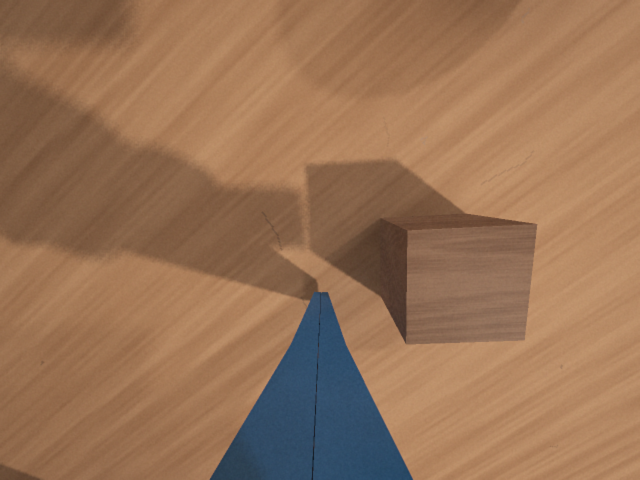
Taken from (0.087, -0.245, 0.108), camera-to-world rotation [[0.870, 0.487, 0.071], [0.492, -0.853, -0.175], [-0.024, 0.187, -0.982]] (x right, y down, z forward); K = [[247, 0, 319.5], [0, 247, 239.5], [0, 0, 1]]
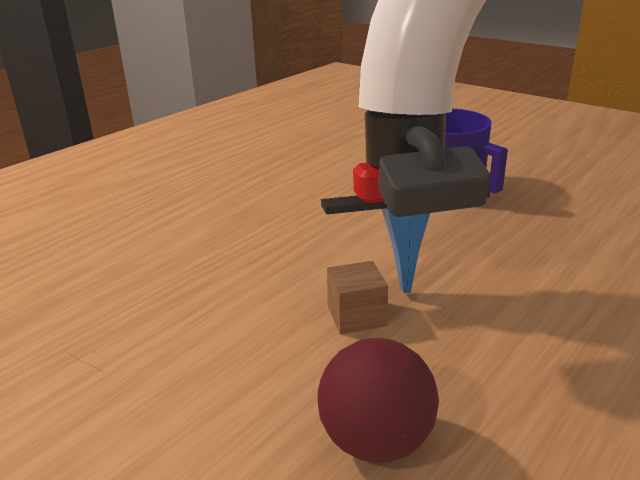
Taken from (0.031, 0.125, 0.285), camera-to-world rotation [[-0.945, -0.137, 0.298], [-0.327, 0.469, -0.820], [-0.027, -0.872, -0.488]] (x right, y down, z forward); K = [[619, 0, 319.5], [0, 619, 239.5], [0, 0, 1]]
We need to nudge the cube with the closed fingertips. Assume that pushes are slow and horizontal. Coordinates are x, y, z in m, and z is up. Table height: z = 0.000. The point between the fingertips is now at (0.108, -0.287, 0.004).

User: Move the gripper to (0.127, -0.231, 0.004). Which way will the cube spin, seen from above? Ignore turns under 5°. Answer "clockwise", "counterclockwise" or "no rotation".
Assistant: clockwise
